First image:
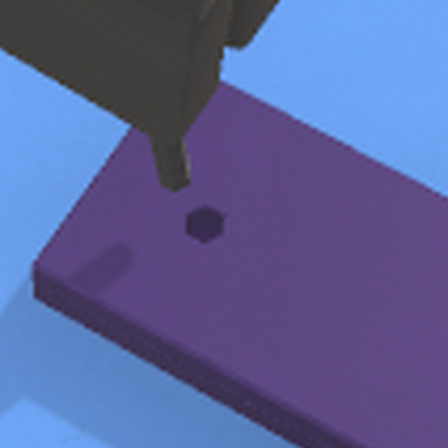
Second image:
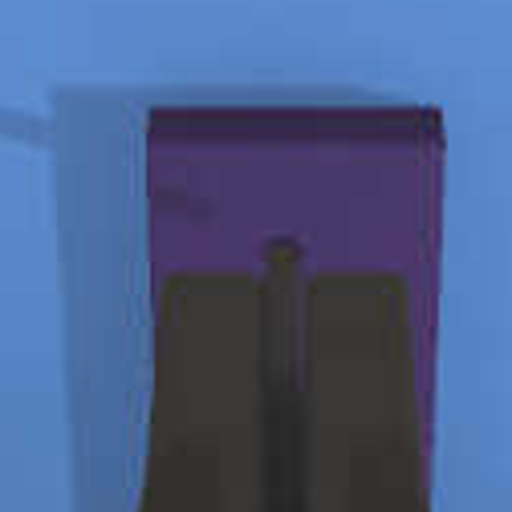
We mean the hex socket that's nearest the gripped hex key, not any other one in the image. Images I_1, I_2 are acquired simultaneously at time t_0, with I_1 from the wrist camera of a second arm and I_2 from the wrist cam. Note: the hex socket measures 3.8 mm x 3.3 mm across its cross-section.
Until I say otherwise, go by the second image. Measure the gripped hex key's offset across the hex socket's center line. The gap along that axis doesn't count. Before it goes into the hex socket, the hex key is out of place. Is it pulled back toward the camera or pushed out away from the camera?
Pulled back
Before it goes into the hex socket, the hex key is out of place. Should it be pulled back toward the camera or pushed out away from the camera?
Pushed out
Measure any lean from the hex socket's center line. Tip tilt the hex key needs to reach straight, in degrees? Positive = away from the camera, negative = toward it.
-8.2°
